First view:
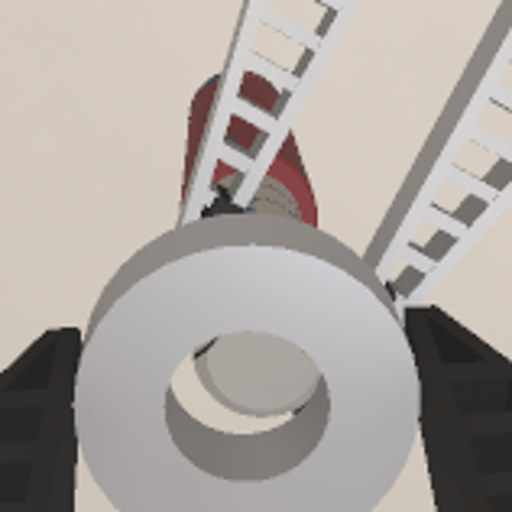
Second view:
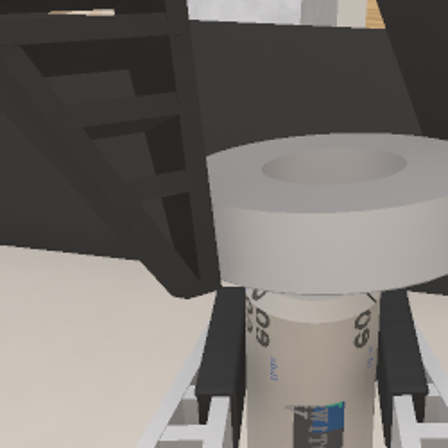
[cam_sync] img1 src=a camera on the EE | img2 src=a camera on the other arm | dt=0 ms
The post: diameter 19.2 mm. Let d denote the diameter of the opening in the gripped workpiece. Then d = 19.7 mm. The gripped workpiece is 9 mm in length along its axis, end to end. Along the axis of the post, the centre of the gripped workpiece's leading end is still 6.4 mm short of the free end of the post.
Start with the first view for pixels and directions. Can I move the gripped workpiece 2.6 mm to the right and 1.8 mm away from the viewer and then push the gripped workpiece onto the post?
No. Tilt the gripped workpiece's back end 7° toward the viewer, pivoting on its leading end. Then make that move, and push it straight on.
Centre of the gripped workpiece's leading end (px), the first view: (244, 364)
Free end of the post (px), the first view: (263, 354)
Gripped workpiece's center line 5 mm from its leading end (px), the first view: (245, 386)
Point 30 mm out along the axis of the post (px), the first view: (276, 475)
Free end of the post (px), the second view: (313, 271)
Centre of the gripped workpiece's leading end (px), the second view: (337, 230)
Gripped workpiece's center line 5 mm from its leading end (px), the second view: (335, 195)
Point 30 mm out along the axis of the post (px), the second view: (317, 61)
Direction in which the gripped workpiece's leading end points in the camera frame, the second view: [0.05, 0.98, 0.19]
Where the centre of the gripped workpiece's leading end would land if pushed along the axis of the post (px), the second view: (336, 272)
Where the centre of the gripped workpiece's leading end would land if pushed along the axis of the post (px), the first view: (242, 343)
